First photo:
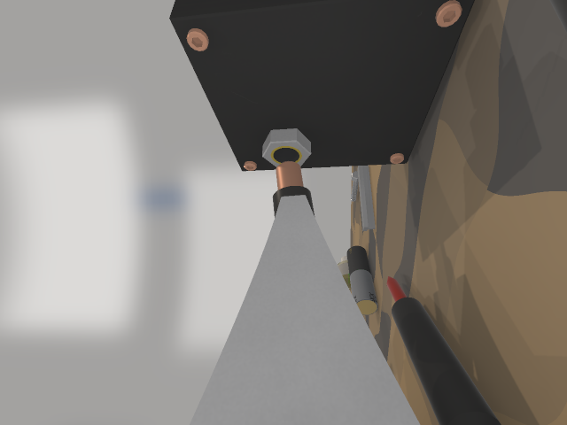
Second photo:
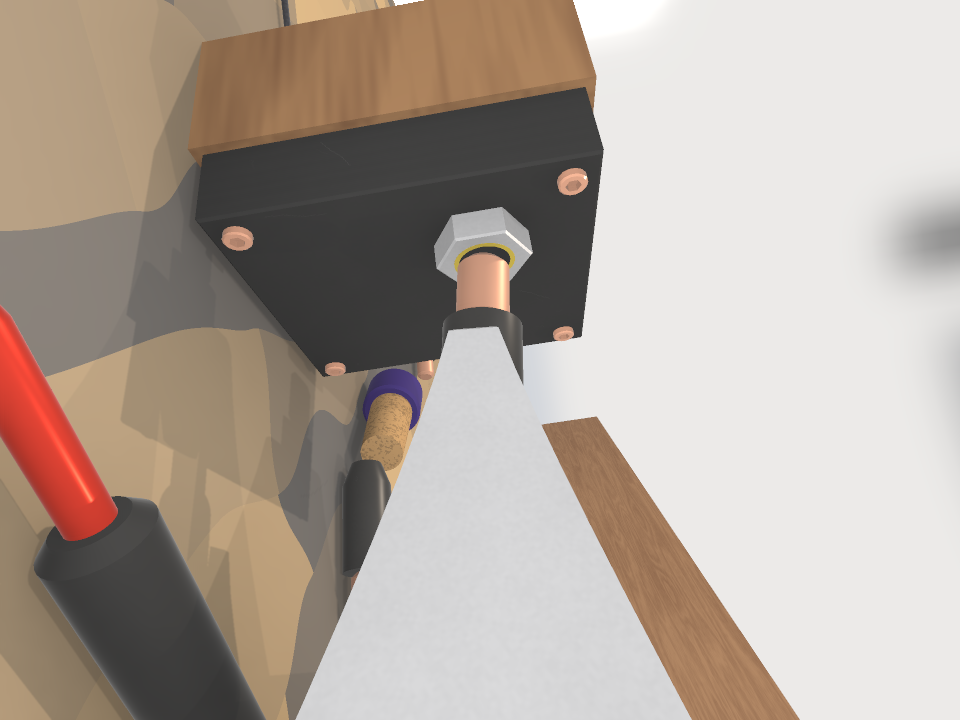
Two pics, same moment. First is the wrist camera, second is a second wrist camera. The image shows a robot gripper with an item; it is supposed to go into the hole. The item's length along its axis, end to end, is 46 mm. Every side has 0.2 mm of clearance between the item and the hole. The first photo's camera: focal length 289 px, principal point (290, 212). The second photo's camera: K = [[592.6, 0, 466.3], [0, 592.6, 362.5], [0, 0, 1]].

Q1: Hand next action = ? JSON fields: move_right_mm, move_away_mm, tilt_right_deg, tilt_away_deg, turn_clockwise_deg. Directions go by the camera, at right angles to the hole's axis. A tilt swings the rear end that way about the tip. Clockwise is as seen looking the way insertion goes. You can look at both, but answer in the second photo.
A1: {"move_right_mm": 0.2, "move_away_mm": 3.4, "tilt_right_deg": 8, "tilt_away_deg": -1, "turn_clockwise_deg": 0}

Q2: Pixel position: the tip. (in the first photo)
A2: (287, 166)

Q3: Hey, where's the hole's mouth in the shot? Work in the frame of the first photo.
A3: (286, 155)

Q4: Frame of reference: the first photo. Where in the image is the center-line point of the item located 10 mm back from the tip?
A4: (290, 187)

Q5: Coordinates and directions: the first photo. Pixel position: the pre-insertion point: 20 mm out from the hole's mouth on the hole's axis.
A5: (284, 200)

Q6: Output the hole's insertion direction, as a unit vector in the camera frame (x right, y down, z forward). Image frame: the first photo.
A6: [0.02, -0.90, 0.43]

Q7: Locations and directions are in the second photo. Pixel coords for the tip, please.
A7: (483, 263)

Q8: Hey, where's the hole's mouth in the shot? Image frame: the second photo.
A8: (484, 262)

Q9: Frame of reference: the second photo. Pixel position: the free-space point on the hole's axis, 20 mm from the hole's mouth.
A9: (498, 350)

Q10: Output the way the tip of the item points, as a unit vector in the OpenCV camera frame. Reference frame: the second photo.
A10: [0.02, -0.91, 0.42]

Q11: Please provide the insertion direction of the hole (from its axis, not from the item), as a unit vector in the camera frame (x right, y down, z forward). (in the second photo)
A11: [-0.11, -0.89, 0.44]

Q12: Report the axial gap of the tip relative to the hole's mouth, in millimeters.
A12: 2.6 mm

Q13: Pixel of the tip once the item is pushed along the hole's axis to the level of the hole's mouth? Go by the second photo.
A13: (481, 252)

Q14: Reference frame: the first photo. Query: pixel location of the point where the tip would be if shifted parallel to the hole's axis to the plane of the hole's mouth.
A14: (288, 161)
